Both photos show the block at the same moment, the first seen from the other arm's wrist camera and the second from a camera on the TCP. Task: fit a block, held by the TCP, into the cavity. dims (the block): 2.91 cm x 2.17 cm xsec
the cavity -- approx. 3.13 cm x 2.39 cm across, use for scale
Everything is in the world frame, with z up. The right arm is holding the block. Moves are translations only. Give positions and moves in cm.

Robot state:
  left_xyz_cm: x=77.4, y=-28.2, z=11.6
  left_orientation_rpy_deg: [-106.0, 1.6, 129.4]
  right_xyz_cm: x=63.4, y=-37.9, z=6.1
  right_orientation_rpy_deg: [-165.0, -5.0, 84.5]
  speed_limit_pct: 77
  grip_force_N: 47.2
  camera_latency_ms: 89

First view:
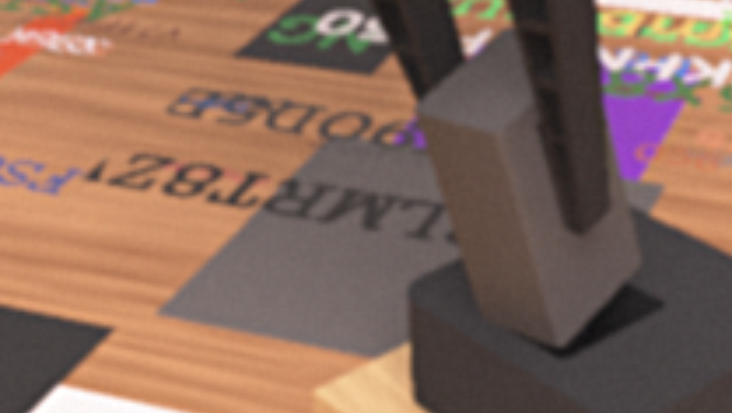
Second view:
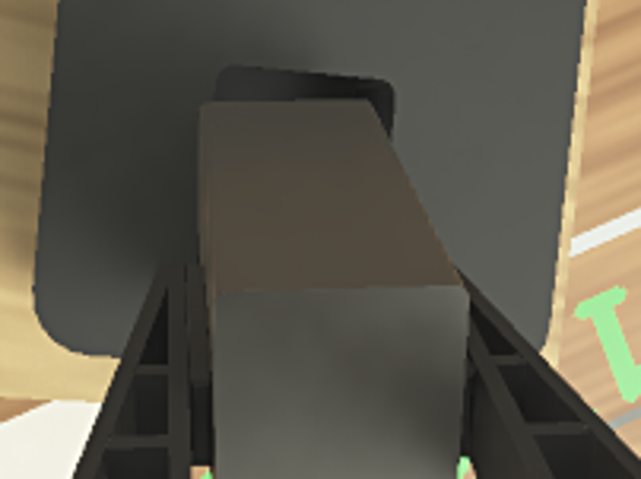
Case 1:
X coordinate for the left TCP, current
77.4
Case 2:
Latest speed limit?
77%
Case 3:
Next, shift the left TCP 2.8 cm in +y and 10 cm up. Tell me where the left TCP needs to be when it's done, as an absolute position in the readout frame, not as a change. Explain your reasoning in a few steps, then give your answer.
Now at x=77.4, y=-28.2, z=11.6
Move by x=0.0, y=2.8, z=10.0
x: 77.4 + 0.0 = 77.4
y: -28.2 + 2.8 = -25.4
z: 11.6 + 10.0 = 21.6
Answer: x=77.4, y=-25.4, z=21.6
